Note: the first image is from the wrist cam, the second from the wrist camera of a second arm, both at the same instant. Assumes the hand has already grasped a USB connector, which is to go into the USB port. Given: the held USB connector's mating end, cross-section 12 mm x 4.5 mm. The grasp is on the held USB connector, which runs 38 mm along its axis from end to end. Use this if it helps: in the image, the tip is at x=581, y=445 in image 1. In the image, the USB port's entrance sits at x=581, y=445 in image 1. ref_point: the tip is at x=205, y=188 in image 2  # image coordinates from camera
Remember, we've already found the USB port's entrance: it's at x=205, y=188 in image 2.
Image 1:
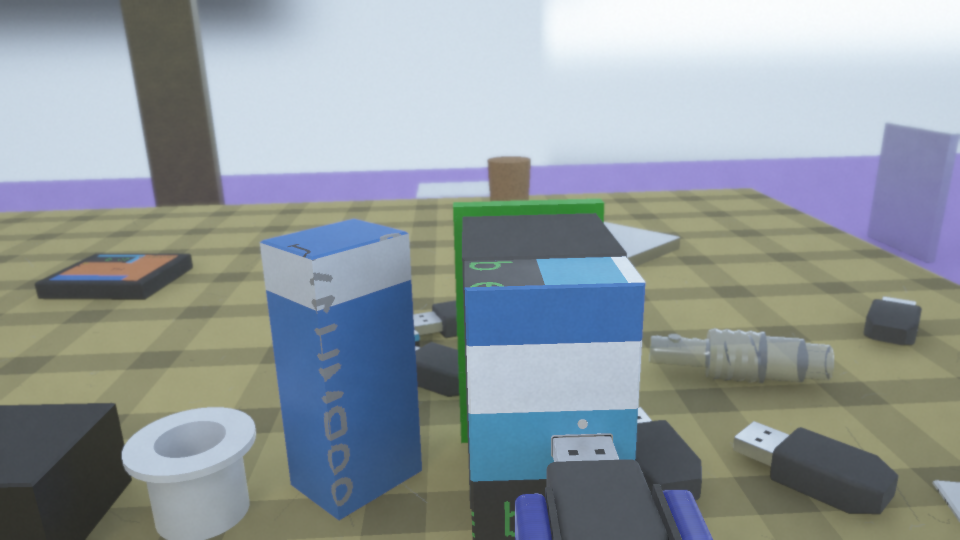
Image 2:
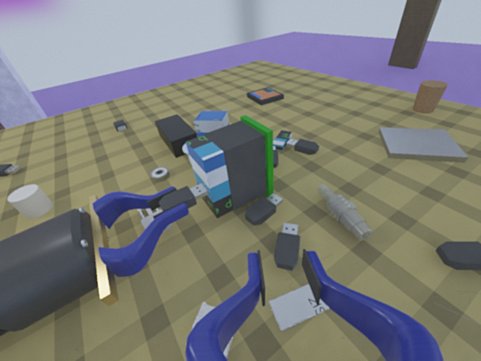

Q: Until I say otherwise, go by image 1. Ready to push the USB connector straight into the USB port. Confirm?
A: Yes. It's lined up and straight, so guide it straight in.
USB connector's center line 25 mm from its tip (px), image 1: x=605, y=527
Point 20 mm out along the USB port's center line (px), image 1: x=600, y=507
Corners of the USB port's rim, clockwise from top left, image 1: x=552, y=436, x=611, y=434, x=610, y=454, x=552, y=456
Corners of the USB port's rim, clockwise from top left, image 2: x=201, y=182, x=208, y=190, x=209, y=194, x=203, y=186
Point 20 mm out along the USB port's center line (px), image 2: x=183, y=198
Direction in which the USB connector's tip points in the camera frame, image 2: [0.84, -0.40, 0.36]
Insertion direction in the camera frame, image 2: [0.84, -0.40, 0.36]
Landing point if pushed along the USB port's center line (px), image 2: x=205, y=188
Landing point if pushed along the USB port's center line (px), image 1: x=581, y=445

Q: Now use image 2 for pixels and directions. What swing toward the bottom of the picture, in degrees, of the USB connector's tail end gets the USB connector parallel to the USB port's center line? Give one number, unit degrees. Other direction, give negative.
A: 0
